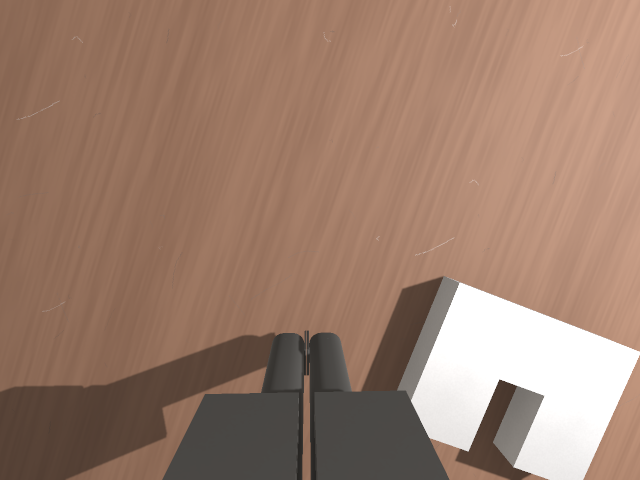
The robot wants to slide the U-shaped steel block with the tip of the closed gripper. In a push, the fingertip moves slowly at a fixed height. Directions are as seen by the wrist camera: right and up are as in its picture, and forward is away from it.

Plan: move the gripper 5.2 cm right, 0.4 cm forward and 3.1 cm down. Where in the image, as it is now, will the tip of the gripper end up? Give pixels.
(435, 414)

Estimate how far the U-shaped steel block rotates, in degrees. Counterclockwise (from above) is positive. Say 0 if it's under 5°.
19
